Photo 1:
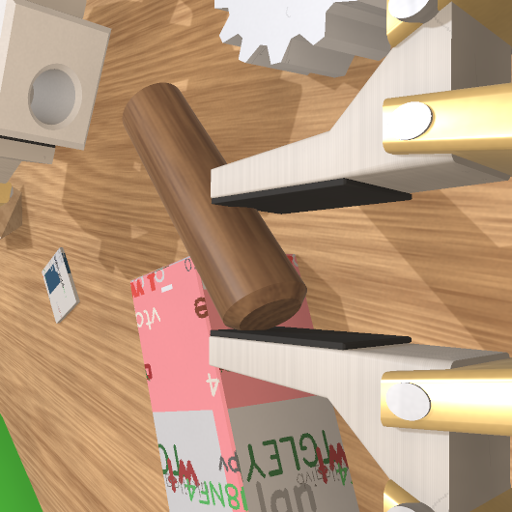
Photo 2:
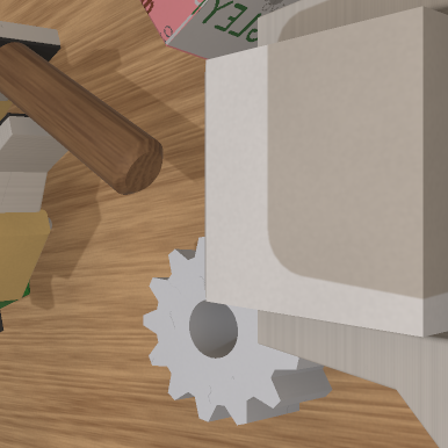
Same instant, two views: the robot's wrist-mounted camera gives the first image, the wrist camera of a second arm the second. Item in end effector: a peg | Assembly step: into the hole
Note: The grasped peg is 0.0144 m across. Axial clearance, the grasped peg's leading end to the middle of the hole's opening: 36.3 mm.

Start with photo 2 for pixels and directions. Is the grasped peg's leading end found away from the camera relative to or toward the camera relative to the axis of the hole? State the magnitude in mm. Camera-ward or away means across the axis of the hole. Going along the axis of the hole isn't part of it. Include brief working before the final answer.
Photo 2: tip at (144, 172), hole at (277, 156)
Photo 1: tip at (149, 105), hole at (55, 97)
Let g be the gap along the axis, d the offset away from photo 2's camera, and s the offset downward in photo 2
s ≈ 1.2 mm
In photo 2 it looks 27.4 mm out along the axis: 0.82 g - 0.58 d = 27.4
In photo 1 it looks 22.2 mm out along the axis: 0.52 g + 0.84 d + 0.16 s = 22.2
Solving: g = 36.1 mm, d = 3.8 mm
Answer: Away, 3.8 mm

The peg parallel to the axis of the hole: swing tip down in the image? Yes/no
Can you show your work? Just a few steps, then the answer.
Tip at (144, 172)
50 mm back along its center line: (24, 78)
If it were straight, that would be at (22, 179)
The difference has a component of 98.8 px up in the image
At about 3.6 px/mm, that's 98.8 / 3.6 = 27.4 mm
Its back end leans asin(27.4 / 50) = 33° that way, so its tip points down in the image
Answer: No

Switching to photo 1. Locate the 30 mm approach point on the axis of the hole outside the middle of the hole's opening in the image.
(119, 104)

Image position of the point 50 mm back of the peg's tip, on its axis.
(244, 271)

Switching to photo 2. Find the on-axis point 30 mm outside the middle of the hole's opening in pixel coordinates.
(151, 165)

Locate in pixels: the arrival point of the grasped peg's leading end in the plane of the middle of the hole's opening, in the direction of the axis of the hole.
(291, 162)

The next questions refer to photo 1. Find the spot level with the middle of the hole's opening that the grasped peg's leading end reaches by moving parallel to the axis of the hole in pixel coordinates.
(67, 96)
